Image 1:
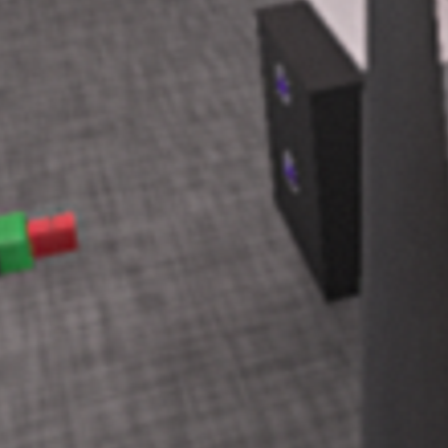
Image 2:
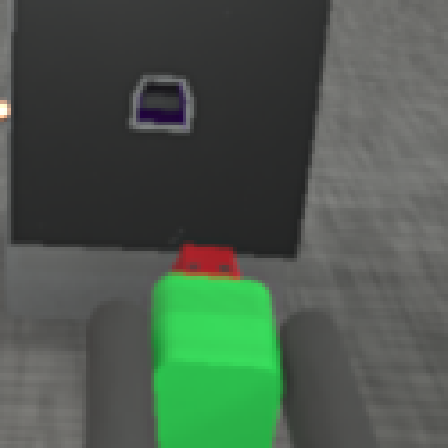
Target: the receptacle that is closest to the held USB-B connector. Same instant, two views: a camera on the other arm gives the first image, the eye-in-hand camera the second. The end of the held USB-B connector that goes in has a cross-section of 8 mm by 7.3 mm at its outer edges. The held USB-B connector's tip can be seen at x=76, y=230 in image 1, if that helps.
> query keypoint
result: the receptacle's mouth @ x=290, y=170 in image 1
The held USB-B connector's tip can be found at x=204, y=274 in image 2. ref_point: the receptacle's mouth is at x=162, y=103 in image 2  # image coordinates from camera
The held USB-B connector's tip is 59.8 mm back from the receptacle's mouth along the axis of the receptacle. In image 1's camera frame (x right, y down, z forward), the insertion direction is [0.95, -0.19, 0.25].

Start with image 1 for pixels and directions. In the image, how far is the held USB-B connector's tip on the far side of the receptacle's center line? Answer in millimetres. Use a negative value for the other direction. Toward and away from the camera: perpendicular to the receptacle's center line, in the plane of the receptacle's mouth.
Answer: -0.8

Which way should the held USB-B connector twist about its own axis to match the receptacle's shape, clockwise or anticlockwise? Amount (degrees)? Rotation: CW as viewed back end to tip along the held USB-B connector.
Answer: 0°

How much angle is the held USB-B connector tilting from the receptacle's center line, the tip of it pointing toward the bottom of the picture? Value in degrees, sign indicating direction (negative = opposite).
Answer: 1
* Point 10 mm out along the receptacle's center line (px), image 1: x=255, y=178
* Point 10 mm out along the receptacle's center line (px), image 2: x=165, y=122
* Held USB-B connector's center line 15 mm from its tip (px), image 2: x=208, y=337
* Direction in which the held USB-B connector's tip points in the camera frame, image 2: [0.08, -0.55, 0.83]
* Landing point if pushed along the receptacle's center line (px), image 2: x=174, y=114
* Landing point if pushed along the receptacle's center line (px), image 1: x=293, y=179
